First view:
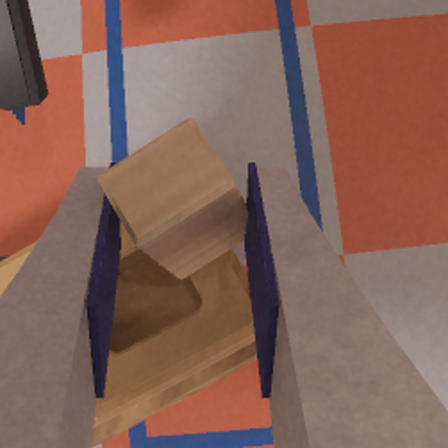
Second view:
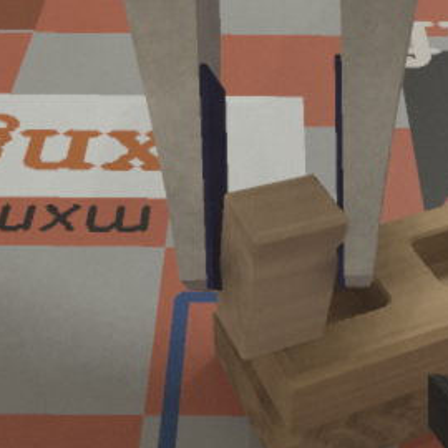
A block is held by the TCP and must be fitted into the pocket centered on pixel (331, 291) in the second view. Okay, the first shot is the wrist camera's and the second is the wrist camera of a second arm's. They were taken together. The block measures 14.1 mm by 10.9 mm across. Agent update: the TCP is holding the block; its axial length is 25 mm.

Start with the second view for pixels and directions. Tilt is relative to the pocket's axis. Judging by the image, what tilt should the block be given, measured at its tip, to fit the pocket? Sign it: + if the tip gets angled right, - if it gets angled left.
5.4°
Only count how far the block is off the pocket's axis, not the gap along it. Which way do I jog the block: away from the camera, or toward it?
away
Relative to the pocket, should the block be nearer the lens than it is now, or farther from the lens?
Farther
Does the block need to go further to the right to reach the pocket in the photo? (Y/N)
Y
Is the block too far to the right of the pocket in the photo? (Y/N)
N
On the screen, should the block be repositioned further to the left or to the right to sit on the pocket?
It should be repositioned further to the right.
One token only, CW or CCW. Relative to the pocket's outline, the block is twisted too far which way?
CCW
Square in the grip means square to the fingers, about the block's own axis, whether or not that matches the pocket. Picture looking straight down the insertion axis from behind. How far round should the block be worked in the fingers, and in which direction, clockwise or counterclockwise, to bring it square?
30.3° clockwise
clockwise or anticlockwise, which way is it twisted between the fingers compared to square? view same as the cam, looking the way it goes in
anticlockwise
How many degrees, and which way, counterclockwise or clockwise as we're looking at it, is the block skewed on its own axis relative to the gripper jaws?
30.3 degrees counterclockwise
